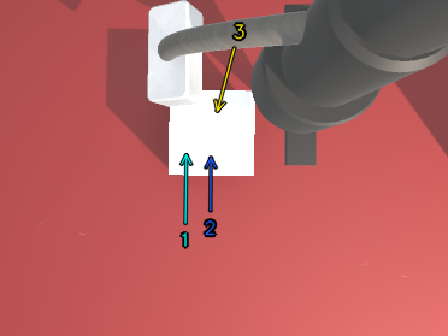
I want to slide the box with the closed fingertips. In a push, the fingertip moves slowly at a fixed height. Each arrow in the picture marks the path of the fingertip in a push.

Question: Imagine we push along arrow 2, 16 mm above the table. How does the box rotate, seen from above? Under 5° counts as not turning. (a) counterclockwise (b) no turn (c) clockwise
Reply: b
